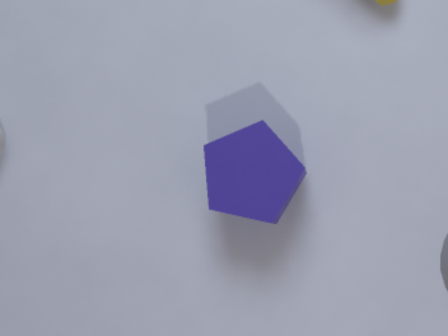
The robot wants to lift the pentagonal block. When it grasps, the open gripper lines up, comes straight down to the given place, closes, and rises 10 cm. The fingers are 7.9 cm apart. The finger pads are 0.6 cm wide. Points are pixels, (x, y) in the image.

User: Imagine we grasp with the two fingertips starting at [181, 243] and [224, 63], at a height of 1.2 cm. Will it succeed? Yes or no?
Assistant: No
